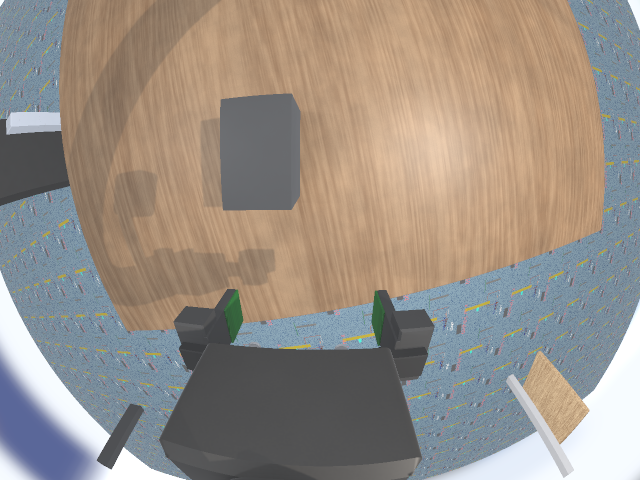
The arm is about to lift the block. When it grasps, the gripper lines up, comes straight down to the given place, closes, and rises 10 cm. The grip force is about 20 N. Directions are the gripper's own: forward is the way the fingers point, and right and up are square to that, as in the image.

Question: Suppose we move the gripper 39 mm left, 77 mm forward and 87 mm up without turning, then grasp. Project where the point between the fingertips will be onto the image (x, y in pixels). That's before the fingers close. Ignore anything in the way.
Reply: (261, 155)

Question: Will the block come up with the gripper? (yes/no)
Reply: yes

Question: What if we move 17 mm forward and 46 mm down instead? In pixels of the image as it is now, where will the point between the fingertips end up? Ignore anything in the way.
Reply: (309, 346)

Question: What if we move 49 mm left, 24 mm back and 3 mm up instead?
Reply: (211, 323)

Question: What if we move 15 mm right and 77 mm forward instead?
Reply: (328, 257)

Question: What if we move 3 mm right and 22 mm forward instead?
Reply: (312, 289)
